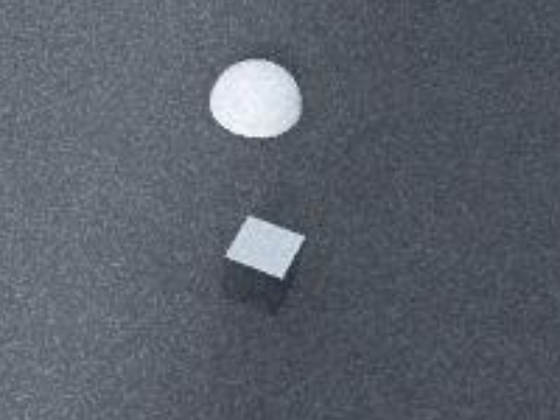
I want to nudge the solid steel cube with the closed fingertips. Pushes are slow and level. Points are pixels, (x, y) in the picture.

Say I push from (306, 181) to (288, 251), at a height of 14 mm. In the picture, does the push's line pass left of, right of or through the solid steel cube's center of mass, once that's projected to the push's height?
Right of it

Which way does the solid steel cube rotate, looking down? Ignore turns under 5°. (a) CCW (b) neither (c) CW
c
